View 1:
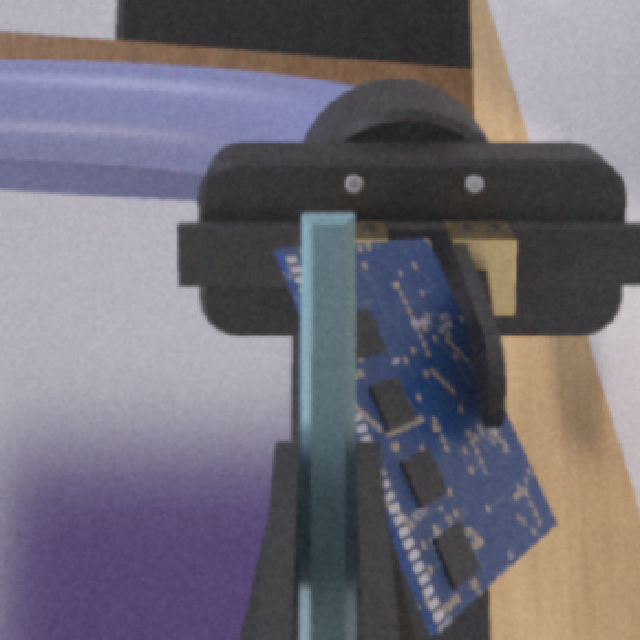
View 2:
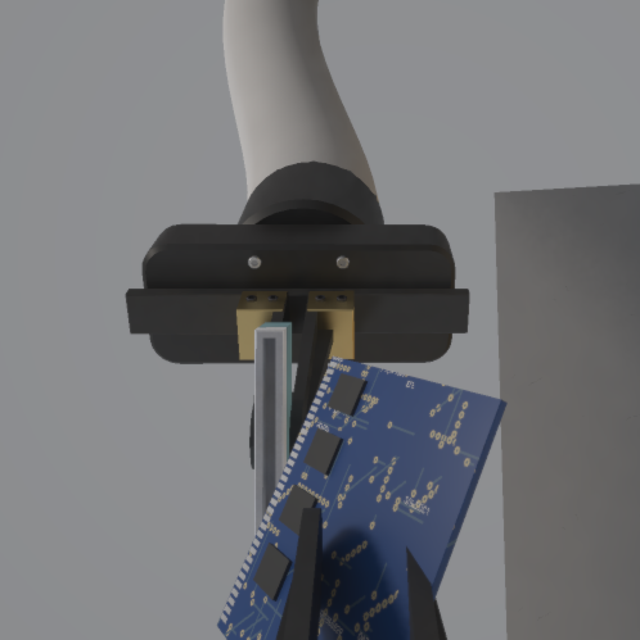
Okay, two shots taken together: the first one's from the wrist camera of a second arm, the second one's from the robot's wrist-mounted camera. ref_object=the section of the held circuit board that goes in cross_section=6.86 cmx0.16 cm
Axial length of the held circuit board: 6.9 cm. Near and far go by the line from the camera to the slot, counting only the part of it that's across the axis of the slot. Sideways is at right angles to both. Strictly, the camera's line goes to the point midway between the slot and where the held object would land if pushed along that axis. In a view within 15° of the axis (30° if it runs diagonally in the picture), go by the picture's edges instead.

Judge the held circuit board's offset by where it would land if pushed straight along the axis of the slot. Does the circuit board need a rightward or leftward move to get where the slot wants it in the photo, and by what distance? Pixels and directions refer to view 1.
Leftward, 4 mm
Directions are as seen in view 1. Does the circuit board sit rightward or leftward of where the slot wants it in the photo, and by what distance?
Rightward, 4 mm
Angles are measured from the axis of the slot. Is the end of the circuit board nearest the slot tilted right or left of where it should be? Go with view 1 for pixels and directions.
left
